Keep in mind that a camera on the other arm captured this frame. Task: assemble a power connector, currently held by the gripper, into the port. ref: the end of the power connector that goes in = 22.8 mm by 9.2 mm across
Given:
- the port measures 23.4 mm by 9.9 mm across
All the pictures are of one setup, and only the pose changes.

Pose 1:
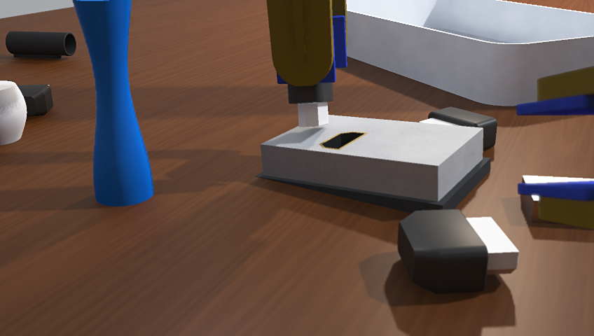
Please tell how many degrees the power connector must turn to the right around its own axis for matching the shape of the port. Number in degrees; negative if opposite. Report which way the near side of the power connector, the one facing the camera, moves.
-20.4

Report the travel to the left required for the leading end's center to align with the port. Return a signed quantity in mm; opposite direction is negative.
-11.5

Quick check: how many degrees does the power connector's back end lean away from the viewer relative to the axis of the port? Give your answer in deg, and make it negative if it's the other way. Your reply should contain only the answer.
+13.1

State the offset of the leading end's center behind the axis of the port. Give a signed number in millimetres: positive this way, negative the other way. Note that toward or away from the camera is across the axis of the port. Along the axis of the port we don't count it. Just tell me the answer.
+11.7

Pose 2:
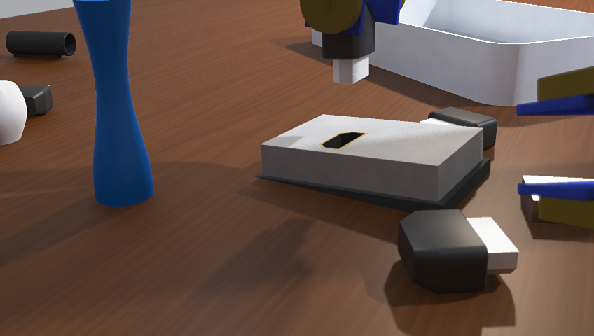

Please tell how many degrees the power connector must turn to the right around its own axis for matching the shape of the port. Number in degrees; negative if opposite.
-10.9

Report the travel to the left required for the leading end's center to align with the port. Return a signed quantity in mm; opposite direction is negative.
+4.6

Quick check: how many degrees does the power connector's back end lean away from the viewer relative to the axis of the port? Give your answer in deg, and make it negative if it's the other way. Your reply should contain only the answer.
+2.2

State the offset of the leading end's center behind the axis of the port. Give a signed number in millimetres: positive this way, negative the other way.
+3.9

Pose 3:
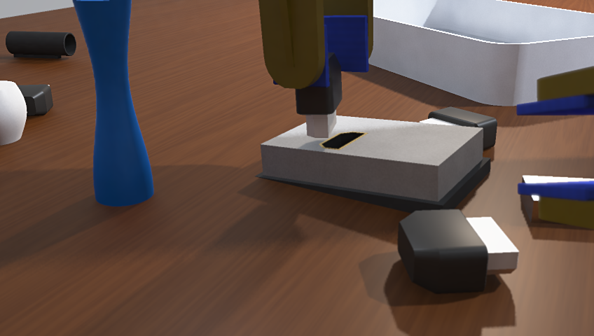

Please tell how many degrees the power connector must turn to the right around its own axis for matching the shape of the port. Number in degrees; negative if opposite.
-21.4

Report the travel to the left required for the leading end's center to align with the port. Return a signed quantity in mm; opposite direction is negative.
-8.0

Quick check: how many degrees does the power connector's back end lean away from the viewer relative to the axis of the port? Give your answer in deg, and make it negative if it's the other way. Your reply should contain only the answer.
+0.9

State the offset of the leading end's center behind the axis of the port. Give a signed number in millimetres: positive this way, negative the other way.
-3.0

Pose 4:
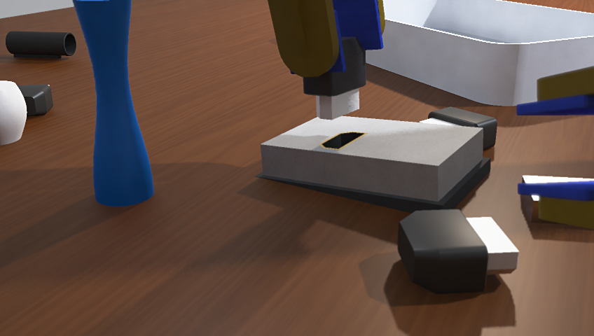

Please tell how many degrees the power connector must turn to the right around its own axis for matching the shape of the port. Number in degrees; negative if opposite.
+0.4

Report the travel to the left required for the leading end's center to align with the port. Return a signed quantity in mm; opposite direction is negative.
-1.7

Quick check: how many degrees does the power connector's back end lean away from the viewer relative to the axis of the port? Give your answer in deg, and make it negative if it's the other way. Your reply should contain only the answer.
+2.2

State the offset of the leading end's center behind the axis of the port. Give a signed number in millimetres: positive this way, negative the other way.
+0.9

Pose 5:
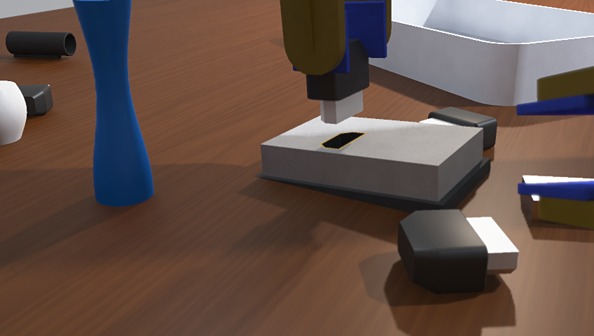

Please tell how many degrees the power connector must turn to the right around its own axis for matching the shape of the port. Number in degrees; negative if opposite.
0.0

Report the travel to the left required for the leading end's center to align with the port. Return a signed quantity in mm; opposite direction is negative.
0.0

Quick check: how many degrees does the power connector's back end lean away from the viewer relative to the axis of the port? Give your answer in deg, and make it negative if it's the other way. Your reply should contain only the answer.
0.0

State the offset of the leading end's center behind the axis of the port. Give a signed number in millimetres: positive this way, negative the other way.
0.0
